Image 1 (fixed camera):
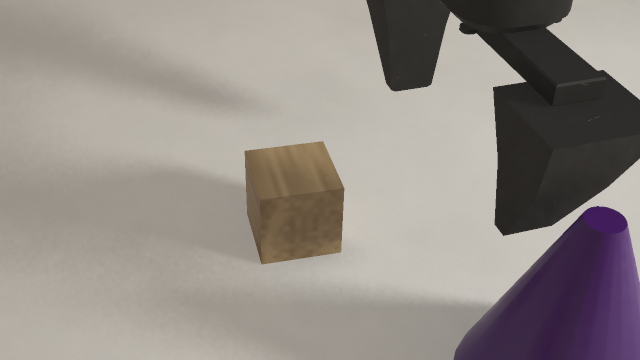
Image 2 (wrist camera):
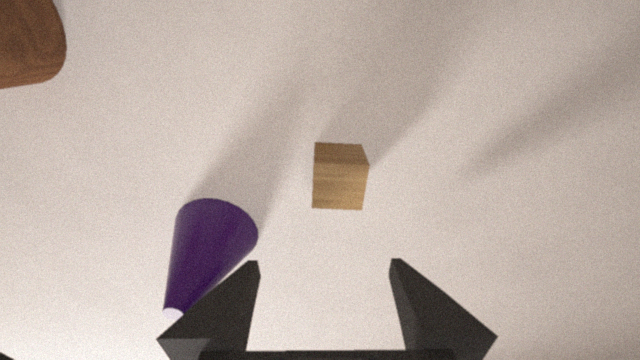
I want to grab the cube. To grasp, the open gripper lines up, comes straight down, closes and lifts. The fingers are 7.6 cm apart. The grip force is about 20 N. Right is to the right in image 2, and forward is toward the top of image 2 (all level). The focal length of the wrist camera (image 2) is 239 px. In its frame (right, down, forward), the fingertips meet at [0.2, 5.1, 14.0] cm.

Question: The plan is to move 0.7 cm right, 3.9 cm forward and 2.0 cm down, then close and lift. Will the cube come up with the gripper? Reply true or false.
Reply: true

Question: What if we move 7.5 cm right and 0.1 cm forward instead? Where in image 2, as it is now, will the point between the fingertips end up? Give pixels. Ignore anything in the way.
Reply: [452, 266]

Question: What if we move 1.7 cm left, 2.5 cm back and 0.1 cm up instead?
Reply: [297, 295]

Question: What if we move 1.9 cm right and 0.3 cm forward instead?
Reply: [357, 263]
